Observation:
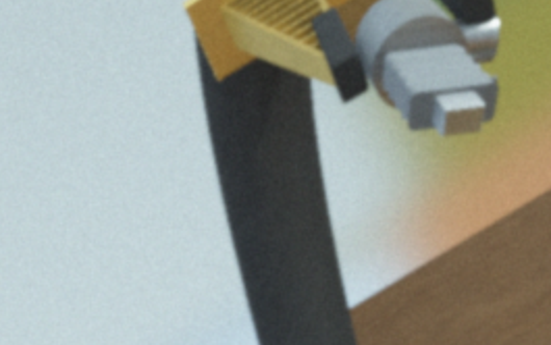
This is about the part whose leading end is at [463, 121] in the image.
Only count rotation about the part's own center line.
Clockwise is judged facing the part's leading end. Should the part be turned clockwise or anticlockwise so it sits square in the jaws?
Anticlockwise

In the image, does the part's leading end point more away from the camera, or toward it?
Toward

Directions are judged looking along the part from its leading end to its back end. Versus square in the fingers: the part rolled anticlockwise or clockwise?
Clockwise

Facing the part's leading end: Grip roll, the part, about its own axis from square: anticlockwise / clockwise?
Clockwise

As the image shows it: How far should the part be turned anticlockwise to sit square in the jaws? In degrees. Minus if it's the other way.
22
